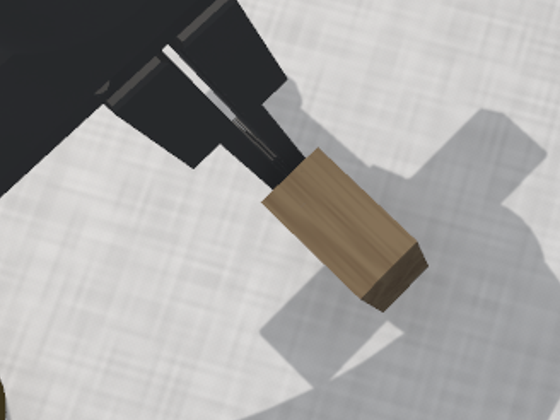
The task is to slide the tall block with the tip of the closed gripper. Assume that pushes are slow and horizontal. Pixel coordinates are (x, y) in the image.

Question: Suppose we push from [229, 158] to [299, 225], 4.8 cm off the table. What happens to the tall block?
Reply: It slides, and turns counterclockwise by about 5° (seen from above).
